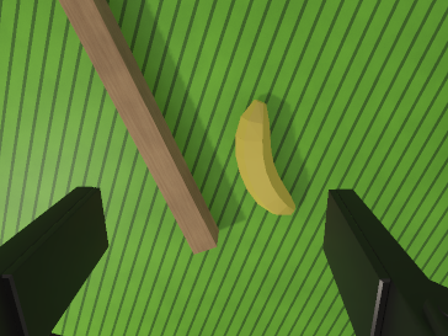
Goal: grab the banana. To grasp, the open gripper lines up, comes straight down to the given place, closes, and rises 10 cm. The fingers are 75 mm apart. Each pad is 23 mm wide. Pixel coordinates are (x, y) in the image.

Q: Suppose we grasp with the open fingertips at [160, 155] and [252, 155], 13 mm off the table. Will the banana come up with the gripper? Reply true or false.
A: false
